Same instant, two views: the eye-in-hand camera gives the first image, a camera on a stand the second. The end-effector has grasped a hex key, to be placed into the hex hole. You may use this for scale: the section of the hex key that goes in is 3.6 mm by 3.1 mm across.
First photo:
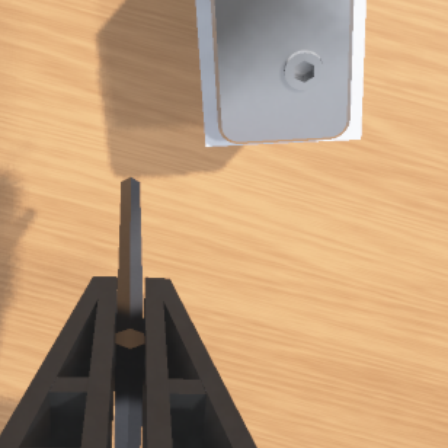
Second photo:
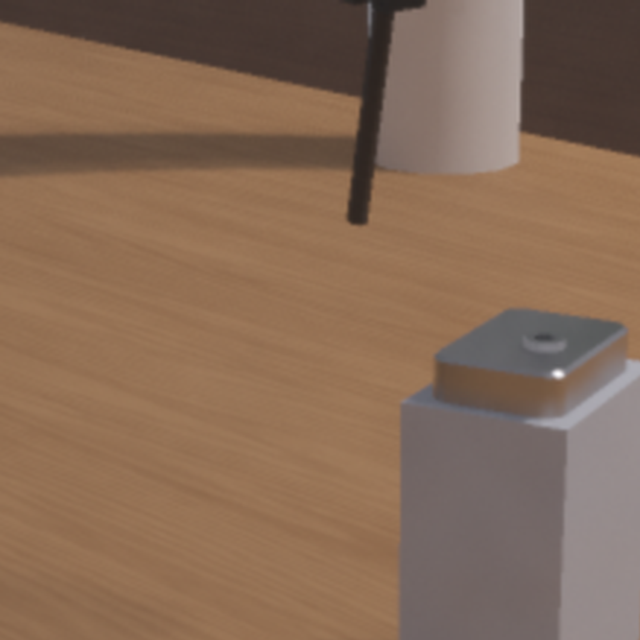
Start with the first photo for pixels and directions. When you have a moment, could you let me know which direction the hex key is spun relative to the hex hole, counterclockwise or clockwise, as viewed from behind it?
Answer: Clockwise

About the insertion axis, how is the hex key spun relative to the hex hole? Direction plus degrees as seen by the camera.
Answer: CW 8°

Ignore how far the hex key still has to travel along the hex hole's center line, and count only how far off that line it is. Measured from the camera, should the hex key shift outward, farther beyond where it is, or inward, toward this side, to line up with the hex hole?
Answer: Inward

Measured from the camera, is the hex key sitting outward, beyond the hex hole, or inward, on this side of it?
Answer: Outward

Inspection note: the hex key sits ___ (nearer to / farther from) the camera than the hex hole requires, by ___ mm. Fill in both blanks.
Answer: Farther from, 16.0 mm

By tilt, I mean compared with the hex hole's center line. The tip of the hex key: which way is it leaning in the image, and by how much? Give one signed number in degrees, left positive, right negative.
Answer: 8°

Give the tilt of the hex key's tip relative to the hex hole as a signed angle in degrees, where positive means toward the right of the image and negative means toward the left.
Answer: -8°

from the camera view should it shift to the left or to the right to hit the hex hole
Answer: to the right

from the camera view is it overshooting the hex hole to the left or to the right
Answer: to the left
